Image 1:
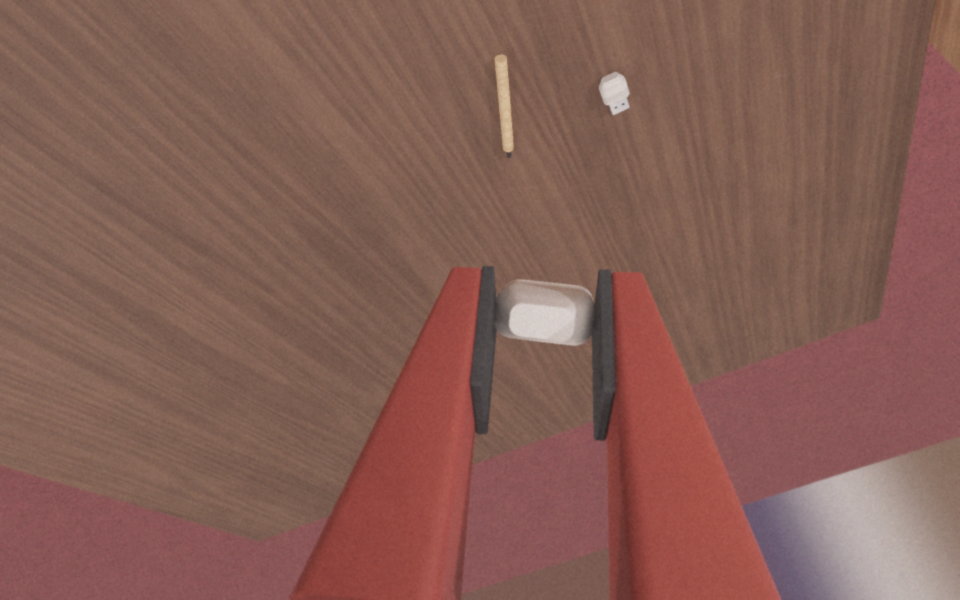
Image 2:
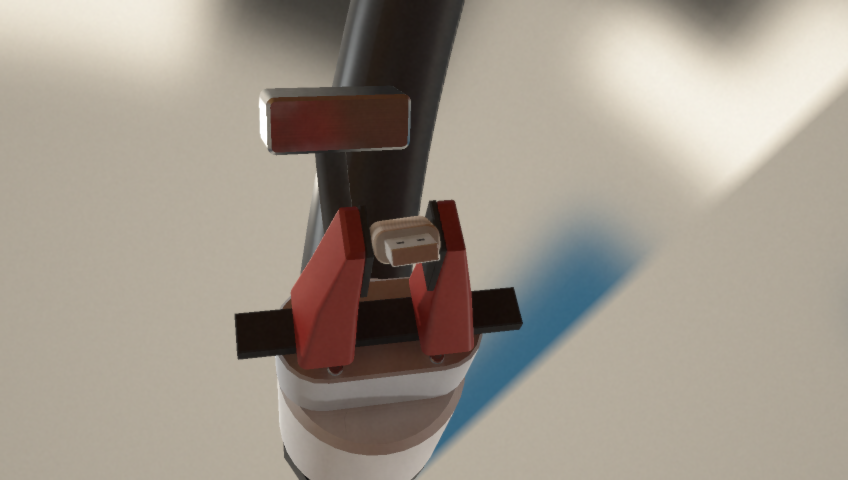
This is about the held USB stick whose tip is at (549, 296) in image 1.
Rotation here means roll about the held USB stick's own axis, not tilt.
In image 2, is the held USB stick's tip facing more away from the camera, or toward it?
toward

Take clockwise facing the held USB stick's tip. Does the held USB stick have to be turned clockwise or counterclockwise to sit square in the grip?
clockwise

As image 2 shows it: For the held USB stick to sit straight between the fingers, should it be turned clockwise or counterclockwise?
clockwise
